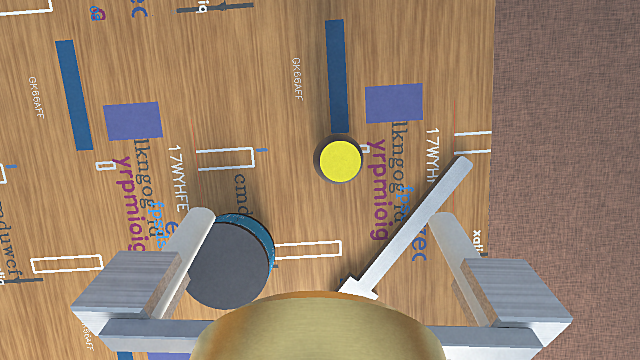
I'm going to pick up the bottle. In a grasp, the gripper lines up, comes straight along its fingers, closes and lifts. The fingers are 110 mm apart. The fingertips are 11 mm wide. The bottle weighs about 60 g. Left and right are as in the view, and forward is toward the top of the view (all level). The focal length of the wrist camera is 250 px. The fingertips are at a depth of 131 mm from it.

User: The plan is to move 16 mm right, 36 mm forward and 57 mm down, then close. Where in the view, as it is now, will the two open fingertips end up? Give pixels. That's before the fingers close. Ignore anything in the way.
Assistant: (268, 144) and (419, 147)

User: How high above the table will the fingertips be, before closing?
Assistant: 67 mm

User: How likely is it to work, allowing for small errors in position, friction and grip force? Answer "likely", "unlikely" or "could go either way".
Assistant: likely

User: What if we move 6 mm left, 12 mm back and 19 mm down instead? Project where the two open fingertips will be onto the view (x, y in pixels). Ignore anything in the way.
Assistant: (221, 223) and (402, 227)

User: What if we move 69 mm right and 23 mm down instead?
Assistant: (344, 203) and (525, 207)

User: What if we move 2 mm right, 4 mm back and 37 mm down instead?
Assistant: (243, 204) and (407, 207)

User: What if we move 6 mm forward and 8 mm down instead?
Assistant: (222, 198) and (421, 202)

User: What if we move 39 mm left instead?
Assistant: (141, 213) and (351, 217)

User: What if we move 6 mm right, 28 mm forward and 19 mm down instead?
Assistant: (237, 158) and (426, 162)

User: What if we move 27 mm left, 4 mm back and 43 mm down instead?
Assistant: (204, 202) and (361, 205)

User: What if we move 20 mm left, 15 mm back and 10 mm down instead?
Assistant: (190, 233) and (381, 237)
